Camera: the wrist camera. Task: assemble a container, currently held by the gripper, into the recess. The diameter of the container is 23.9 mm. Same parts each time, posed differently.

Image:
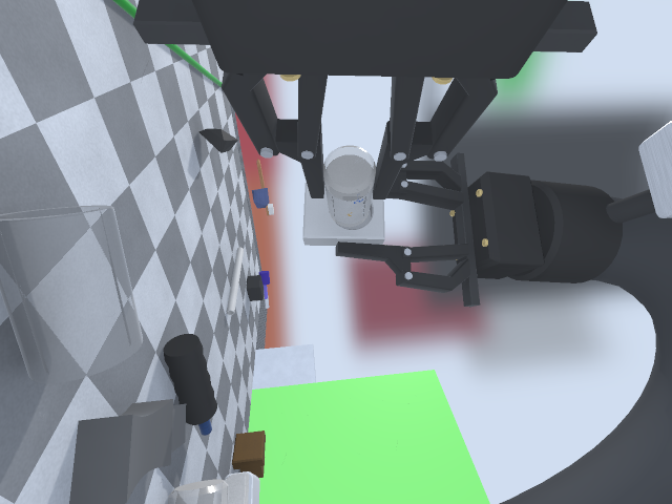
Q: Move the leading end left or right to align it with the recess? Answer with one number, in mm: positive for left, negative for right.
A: -2
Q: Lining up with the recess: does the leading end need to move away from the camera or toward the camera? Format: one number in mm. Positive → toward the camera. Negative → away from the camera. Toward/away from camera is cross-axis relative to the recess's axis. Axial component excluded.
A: -3
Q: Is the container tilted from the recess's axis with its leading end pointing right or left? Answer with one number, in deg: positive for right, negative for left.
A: 2.4
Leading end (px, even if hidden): (349, 209)
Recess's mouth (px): (352, 209)

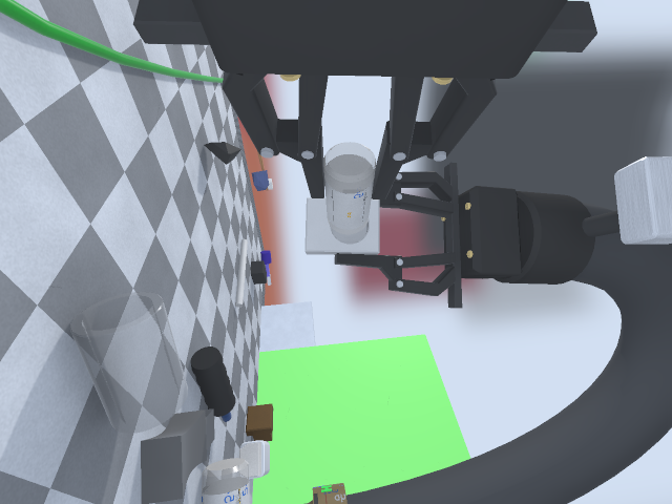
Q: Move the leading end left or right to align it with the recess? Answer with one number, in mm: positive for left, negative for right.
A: -3
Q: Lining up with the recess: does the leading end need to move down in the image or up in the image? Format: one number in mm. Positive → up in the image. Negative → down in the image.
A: 2
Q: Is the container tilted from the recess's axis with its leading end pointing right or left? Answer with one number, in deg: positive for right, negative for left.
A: 1.7
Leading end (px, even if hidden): (347, 218)
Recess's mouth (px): (349, 224)

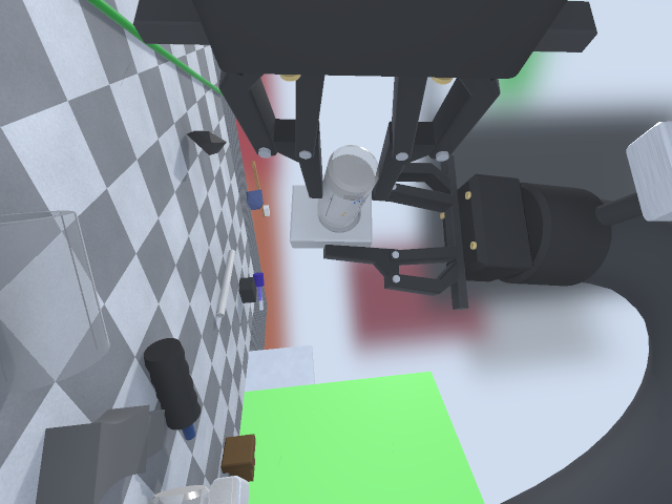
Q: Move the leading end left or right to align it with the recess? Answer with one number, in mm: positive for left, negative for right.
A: -2
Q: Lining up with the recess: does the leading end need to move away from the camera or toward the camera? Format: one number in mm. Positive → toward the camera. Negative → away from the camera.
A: -1
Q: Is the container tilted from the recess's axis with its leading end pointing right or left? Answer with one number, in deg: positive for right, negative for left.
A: -8.8
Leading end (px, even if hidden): (336, 209)
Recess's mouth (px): (339, 212)

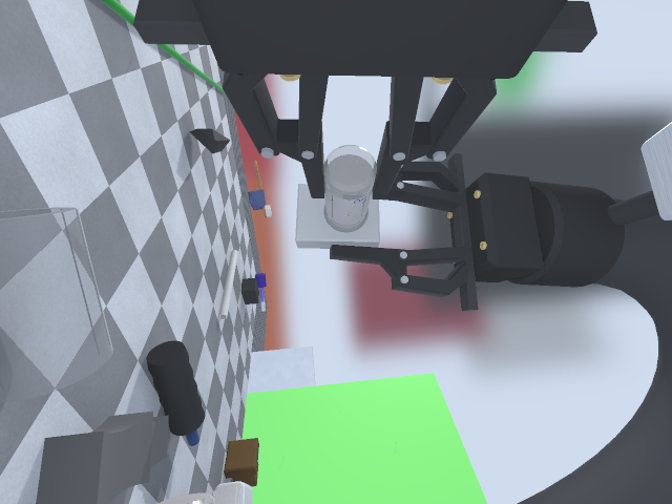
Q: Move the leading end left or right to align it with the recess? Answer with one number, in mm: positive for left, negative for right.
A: 0
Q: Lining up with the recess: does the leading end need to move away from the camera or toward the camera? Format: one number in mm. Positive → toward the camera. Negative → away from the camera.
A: 0
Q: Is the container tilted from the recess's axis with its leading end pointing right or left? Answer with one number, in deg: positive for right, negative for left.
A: 0.0
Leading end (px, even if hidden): (346, 210)
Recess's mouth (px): (346, 211)

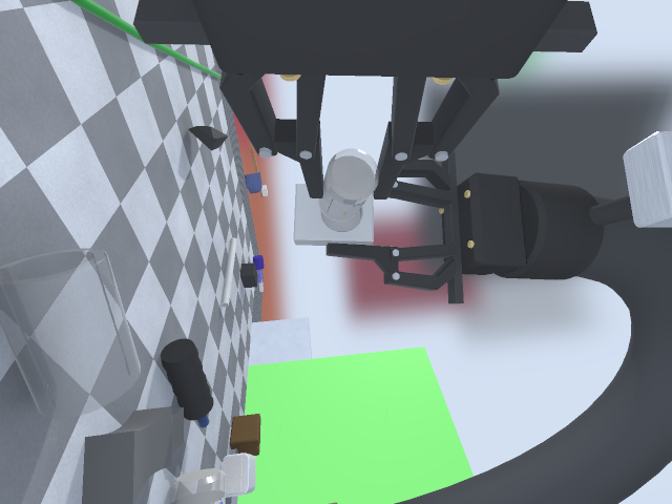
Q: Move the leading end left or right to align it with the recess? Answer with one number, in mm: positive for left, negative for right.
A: -3
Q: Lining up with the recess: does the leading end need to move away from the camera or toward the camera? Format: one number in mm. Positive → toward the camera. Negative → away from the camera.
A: 2
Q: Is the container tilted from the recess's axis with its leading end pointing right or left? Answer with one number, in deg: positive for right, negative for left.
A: -6.6
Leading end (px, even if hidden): (338, 203)
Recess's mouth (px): (341, 211)

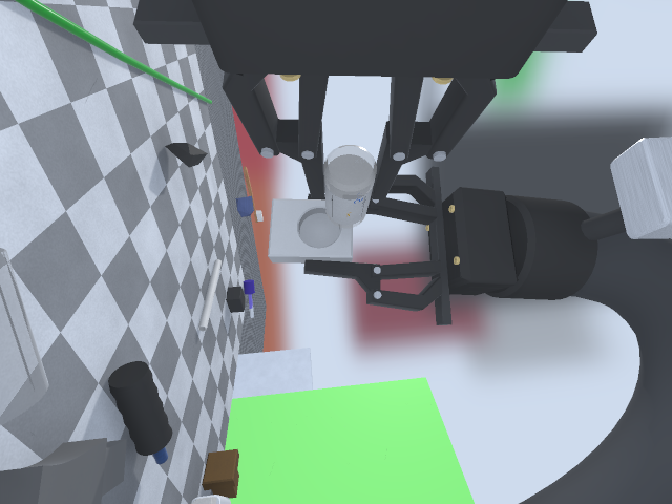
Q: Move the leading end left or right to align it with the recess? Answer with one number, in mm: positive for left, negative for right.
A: 16
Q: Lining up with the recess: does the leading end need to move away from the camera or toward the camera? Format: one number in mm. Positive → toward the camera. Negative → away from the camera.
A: 9
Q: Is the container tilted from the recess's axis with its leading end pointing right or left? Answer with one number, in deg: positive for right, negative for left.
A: 0.0
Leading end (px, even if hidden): (346, 210)
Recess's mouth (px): (319, 226)

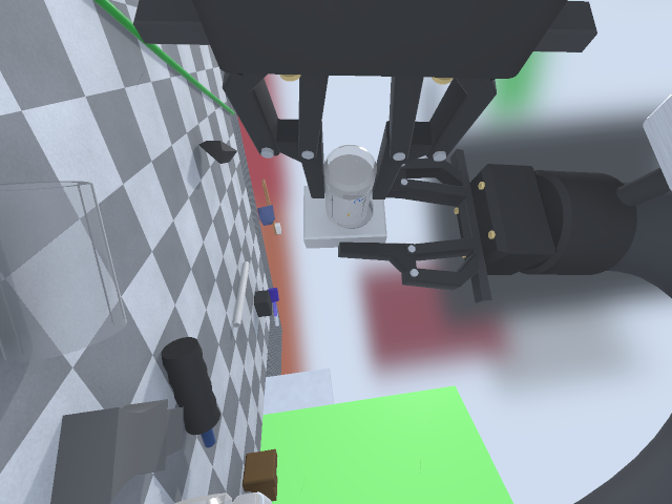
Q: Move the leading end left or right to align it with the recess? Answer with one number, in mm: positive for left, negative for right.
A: -3
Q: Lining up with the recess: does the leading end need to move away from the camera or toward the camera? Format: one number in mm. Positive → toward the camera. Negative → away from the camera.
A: -3
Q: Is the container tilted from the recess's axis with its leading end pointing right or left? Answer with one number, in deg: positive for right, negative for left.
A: -3.0
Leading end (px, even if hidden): (346, 210)
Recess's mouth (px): (351, 208)

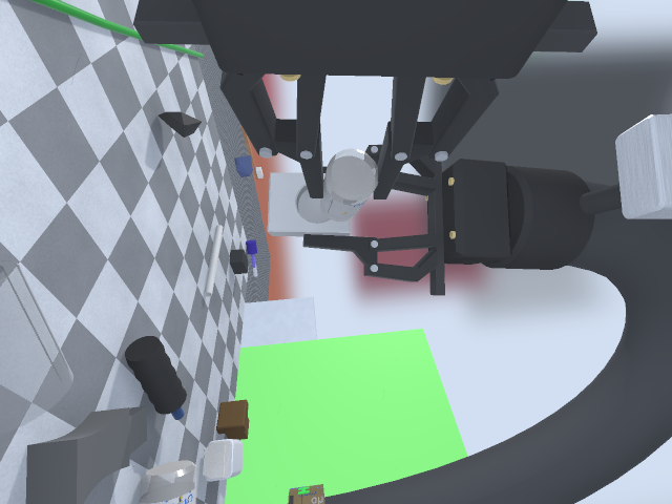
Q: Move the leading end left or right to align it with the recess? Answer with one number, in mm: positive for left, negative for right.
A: 13
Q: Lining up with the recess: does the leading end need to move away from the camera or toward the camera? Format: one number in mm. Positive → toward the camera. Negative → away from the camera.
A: -2
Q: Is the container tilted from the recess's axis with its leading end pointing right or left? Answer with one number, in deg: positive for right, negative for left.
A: -6.5
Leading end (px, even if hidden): (339, 202)
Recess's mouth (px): (317, 201)
